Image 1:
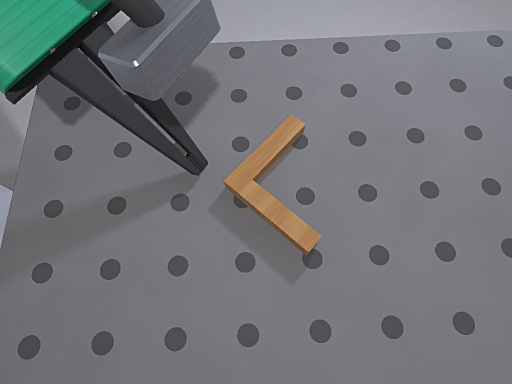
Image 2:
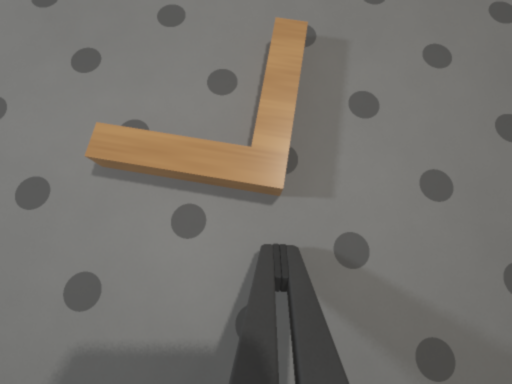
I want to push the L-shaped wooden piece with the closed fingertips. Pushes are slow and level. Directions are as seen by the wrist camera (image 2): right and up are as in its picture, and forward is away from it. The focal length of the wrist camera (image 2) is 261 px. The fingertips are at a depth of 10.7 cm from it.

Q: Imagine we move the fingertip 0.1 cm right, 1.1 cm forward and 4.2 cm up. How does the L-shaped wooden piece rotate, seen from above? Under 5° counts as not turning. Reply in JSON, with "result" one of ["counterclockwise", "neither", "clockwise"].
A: {"result": "counterclockwise"}
